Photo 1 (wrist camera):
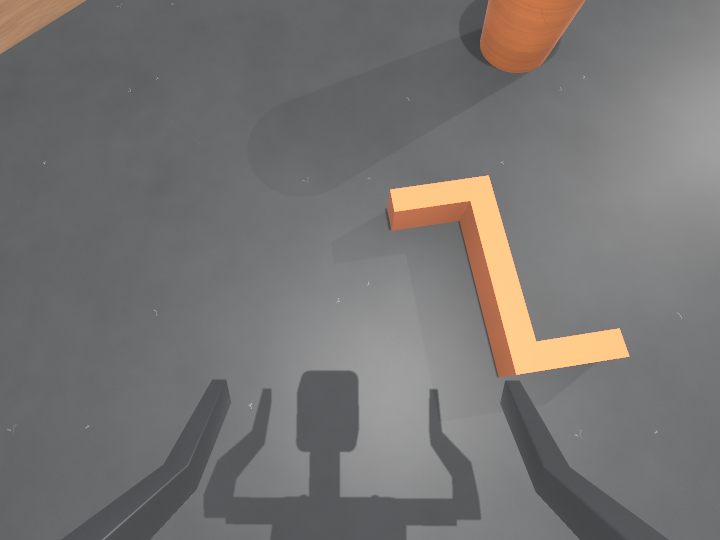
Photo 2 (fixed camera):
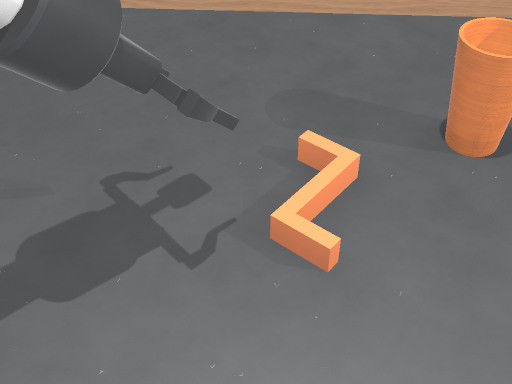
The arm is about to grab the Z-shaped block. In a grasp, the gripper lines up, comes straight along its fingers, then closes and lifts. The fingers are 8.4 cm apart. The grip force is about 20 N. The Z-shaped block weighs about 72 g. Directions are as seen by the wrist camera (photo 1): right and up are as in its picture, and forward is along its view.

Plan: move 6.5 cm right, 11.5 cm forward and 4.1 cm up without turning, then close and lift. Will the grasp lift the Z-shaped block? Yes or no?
Yes

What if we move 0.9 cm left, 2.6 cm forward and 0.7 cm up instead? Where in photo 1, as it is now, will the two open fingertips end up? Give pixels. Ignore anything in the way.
(228, 350) and (453, 350)

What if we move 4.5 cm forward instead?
(264, 358) and (463, 359)

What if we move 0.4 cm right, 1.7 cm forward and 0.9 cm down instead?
(257, 403) and (496, 404)

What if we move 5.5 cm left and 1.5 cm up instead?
(52, 342) and (323, 343)

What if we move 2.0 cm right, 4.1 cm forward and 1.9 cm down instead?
(309, 406) and (513, 406)

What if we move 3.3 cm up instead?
(229, 284) and (502, 284)

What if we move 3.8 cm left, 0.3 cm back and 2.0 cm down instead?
(100, 461) and (379, 463)
